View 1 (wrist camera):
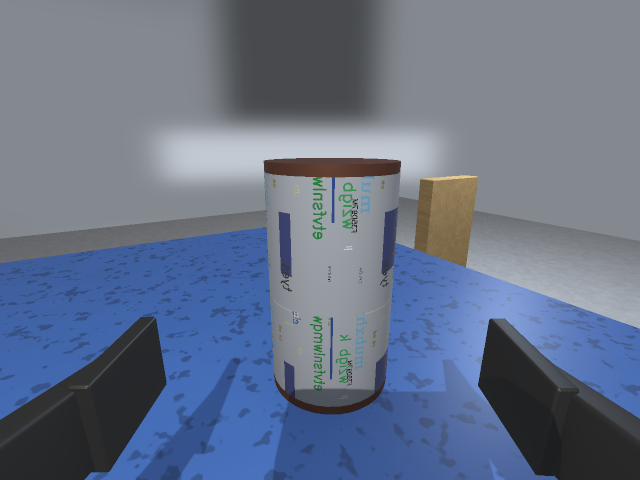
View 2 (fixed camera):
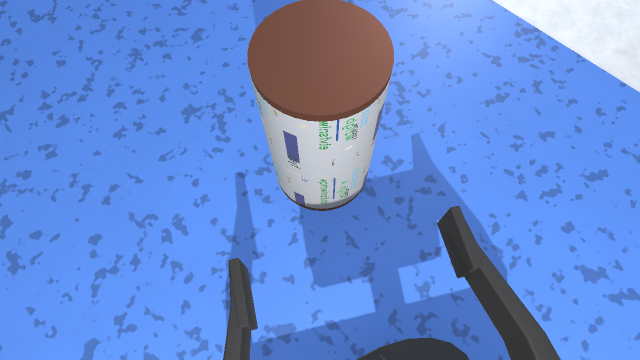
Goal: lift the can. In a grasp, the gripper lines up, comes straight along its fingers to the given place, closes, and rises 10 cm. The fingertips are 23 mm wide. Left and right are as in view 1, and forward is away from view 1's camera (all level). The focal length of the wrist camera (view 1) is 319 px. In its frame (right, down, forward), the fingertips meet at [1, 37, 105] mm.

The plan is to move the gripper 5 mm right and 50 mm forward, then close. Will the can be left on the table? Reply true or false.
true

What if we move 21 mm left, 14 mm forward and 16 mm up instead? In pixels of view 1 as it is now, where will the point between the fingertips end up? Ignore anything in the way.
[263, 289]

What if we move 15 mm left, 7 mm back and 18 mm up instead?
[270, 313]

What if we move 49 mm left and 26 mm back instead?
[127, 416]

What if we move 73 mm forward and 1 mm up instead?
[321, 267]

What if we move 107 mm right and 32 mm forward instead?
[574, 305]

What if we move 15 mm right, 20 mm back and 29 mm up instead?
[384, 299]
